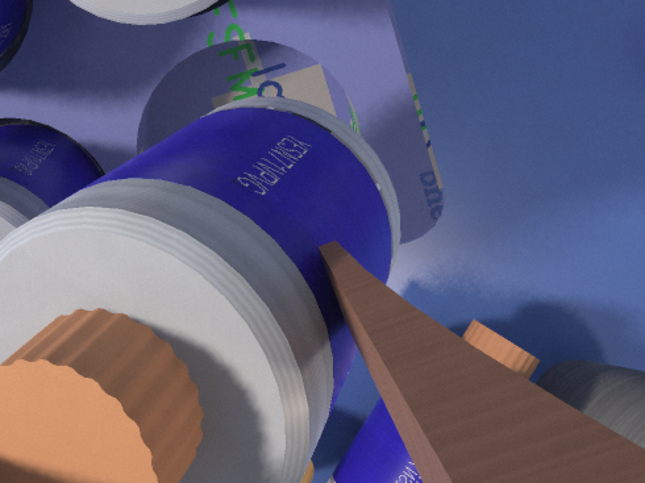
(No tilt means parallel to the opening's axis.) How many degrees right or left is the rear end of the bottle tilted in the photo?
18.6° left.

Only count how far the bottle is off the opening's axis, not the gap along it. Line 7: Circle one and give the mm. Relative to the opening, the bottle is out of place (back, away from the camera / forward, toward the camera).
Back, away from the camera, 1.0 mm

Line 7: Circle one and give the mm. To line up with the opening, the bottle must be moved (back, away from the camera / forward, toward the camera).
Forward, toward the camera, 1.0 mm

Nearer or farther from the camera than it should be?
farther

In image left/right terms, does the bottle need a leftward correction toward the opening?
Yes
